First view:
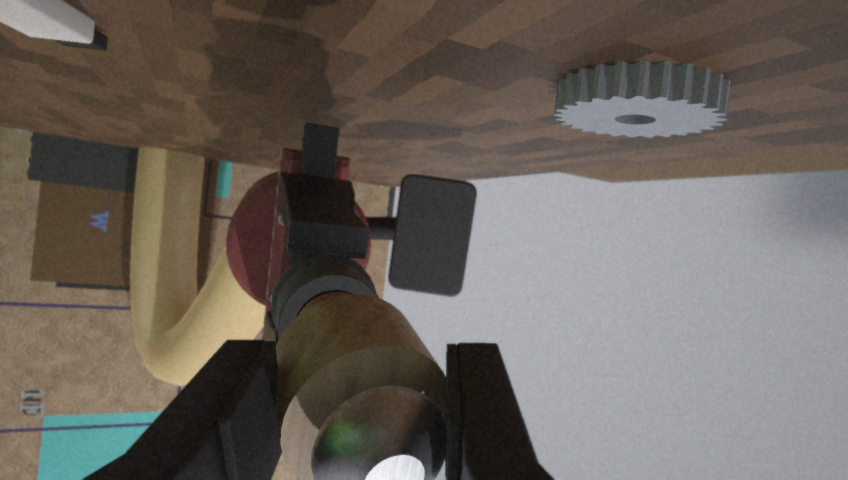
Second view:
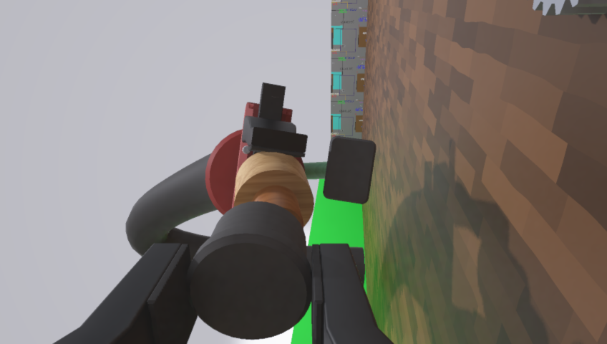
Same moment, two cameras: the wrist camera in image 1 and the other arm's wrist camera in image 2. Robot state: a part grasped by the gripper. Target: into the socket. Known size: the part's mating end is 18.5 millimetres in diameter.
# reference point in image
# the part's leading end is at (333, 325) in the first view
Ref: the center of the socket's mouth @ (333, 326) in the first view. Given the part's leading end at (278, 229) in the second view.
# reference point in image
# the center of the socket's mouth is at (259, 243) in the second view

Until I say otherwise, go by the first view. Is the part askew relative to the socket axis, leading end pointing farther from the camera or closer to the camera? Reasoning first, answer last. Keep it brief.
Leading end at (333, 325)
30 mm back along its center line: (362, 399)
If it were straight, that would be at (352, 379)
The difference has a component of 23.9 px farther from the camera
At about 4.83 px/mm, that's 23.9 / 4.83 = 4.9 mm
Its tail end leans asin(4.9 / 30) = 9° that way, so its leading end points closer to the camera
=> closer
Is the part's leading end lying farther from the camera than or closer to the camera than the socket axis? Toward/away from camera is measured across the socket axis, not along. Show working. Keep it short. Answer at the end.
The first view: leading end at (333, 325), socket at (333, 326)
The second view: leading end at (278, 229), socket at (259, 243)
Let g be the gap along the axis, d the offset away from the first view's camera, and s the offset to the right in the first view
s ≈ 0.0 mm
In the first view it looks -0.2 mm out along the axis: 0.35 g + 0.94 d = -0.2
In the second view it looks 6.0 mm out along the axis: 0.52 g + 0.17 d + 0.84 s = 6.0
Solving: g = 13.2 mm, d = -5.1 mm
=> closer
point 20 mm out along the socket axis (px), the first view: (343, 355)
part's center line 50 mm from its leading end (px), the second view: (269, 171)
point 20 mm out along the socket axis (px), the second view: (266, 214)
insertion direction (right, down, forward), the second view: [0.00, 0.33, -0.94]
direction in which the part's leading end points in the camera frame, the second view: [0.14, 0.40, -0.90]
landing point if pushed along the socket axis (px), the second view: (275, 249)
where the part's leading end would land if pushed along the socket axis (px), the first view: (327, 309)
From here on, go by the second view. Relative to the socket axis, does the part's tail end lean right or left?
left
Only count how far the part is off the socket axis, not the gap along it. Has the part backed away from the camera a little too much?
Yes
